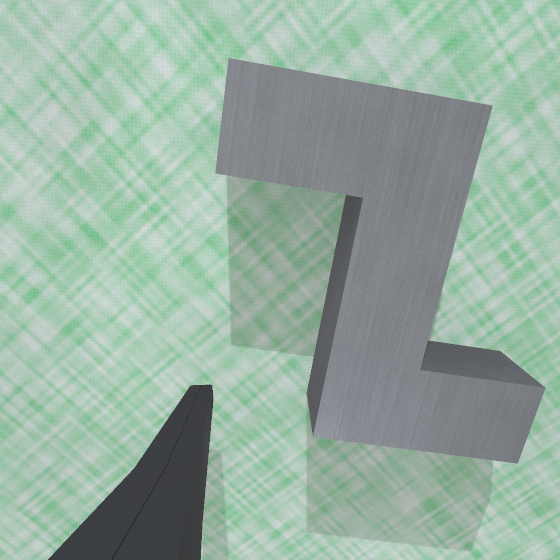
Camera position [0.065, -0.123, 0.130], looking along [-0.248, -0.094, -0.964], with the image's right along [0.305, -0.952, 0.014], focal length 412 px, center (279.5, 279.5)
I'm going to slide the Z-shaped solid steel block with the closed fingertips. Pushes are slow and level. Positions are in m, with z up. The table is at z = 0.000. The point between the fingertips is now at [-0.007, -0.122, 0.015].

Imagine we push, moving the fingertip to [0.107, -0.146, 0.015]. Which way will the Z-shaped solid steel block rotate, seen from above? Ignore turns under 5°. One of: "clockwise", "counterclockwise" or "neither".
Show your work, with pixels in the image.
The push goes from [202, 390] to [414, 30].
In the image, it goes mostly up.
The center of mass is at [381, 277].
The push's line passes left of the center of mass.
Pushing up, left of the center of mass, turns it clockwise.
Answer: clockwise

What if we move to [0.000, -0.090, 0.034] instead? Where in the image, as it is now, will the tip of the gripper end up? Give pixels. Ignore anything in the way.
[76, 373]

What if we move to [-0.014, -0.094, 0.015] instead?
[109, 385]

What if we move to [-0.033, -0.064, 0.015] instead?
[4, 411]
